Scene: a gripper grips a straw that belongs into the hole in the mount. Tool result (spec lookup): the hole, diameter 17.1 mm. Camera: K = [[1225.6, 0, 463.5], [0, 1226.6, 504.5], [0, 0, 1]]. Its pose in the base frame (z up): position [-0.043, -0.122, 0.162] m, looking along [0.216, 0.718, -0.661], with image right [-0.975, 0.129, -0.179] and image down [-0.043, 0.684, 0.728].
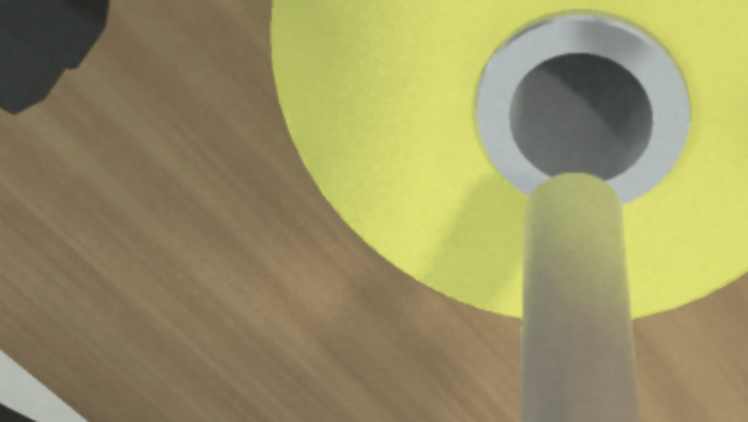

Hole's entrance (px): x=580, y=121
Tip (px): x=572, y=216
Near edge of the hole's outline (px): x=594, y=54
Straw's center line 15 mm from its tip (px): x=576, y=306
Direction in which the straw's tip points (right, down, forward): [0.04, -0.74, 0.67]
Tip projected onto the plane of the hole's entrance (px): x=594, y=114
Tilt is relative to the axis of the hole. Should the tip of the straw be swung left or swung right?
It should be swung right.
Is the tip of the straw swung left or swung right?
It's swung left.
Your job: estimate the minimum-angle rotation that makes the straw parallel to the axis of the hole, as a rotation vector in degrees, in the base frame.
[2, 8, 0]
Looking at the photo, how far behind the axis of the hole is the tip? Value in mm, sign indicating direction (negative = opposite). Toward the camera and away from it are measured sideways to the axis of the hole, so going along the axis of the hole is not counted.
-1.2
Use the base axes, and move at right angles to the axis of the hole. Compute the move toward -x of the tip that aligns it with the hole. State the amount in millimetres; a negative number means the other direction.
-1.6
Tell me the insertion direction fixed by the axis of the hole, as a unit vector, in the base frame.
[0.00, 0.00, -1.00]
